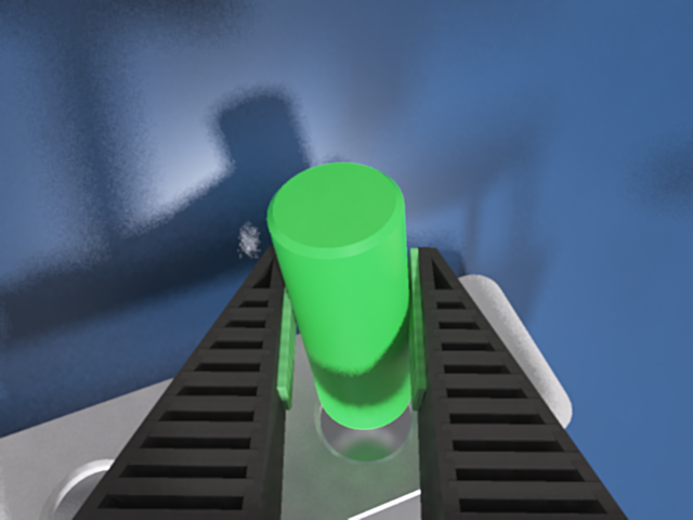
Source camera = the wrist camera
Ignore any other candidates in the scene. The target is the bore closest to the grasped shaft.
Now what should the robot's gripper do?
Tilt the grasped shaft's rear end 4° right and 7° towards the camera, pivoting on its tip. Move the grasped shaft 2.2 mm towards the camera. Then push it straight in.

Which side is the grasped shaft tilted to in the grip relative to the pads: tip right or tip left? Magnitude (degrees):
Right, 6°
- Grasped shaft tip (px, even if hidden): (365, 386)
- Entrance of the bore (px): (365, 412)
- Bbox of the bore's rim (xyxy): [319, 369, 412, 460]
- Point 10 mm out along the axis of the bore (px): (365, 397)
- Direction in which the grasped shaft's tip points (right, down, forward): [0.11, 0.66, 0.74]
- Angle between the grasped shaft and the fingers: 100°
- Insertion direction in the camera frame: [0.04, 0.57, 0.82]
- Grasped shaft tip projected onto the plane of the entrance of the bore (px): (366, 404)
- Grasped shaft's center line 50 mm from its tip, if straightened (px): (362, 268)
